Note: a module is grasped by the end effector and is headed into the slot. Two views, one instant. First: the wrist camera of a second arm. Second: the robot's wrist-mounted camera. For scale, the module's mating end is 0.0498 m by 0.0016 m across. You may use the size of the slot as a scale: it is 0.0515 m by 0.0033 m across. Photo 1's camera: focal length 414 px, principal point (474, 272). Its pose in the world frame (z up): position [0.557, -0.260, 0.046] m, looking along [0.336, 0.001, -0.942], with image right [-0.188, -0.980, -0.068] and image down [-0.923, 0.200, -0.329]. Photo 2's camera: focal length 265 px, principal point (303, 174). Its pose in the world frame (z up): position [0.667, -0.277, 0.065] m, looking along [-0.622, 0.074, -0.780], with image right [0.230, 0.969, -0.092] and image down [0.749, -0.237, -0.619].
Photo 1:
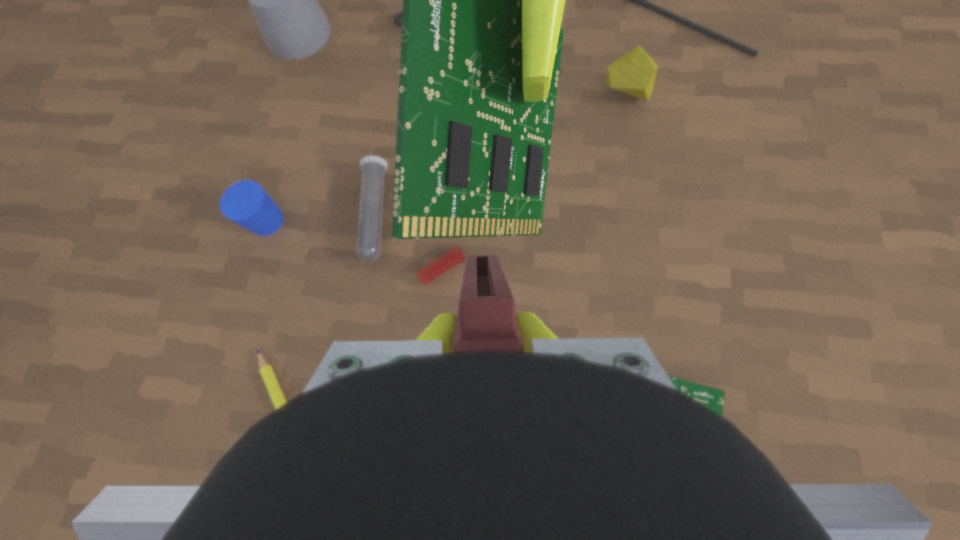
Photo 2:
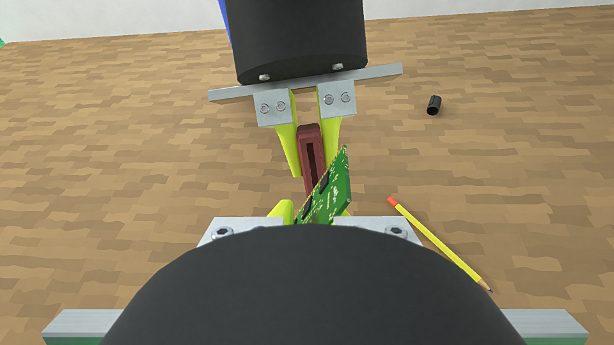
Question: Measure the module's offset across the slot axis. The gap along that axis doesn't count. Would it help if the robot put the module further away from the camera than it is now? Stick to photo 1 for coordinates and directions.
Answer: Yes
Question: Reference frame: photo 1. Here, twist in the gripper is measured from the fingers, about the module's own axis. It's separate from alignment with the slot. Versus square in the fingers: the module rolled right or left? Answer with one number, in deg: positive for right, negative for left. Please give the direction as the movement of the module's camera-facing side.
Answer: -30
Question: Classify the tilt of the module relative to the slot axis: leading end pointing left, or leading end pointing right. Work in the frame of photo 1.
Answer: left
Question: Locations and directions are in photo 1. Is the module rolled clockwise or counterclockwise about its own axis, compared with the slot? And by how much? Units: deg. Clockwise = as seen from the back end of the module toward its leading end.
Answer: clockwise, 39°
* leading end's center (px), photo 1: (481, 236)
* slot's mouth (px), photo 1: (483, 271)
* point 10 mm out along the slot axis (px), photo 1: (482, 229)
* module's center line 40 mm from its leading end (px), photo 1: (498, 41)
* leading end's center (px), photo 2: (316, 187)
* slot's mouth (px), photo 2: (316, 190)
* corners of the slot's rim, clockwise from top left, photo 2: (305, 143), (312, 142), (326, 232), (320, 232)
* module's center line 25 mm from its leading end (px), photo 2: (311, 215)
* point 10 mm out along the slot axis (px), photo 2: (317, 199)
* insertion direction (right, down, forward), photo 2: [0.01, -0.38, 0.93]
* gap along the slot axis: 8.9 mm
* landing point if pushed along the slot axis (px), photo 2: (315, 180)
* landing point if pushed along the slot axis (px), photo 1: (482, 275)
